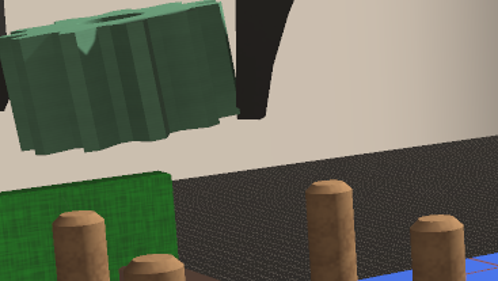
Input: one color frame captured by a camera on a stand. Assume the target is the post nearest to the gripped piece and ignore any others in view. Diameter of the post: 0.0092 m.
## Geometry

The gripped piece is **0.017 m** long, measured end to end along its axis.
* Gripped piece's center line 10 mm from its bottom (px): (120, 65)
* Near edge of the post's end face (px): (153, 261)
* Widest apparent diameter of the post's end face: 40 px
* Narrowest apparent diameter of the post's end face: 8 px
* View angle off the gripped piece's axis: 82°
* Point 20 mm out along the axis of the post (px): (142, 130)
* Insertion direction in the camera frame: [0.04, 0.98, 0.17]
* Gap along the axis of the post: 20.2 mm
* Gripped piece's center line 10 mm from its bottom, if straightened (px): (128, 64)
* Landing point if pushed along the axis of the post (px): (144, 256)
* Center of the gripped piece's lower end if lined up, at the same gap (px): (141, 129)

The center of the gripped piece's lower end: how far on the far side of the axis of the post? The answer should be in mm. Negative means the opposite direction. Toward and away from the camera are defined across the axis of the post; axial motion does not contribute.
1.4

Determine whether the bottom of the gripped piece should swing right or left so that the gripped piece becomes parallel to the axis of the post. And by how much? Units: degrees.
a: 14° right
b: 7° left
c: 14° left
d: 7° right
b

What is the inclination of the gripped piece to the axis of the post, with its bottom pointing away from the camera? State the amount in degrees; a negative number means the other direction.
1

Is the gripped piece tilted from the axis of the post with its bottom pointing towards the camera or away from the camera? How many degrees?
1° away
